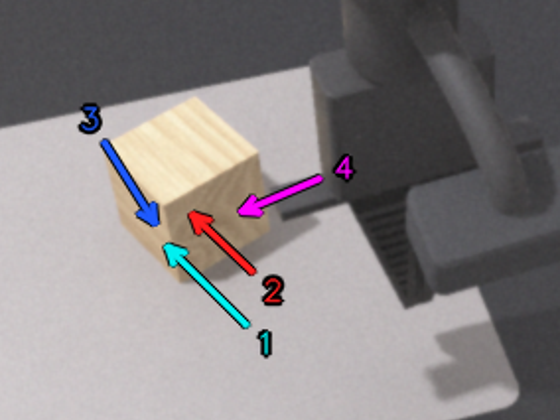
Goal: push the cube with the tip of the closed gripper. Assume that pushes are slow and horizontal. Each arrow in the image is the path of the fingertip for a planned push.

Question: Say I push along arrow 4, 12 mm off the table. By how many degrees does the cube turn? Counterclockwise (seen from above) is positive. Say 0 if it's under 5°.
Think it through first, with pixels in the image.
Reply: The push goes from [319, 178] to [241, 211].
In the image, it goes mostly left.
The center of mass is at [187, 189]. Projected to the push's height, it's at [192, 210].
The push's line passes below the center of mass.
Pushing left, below the center of mass, turns it clockwise.
Answer: -25
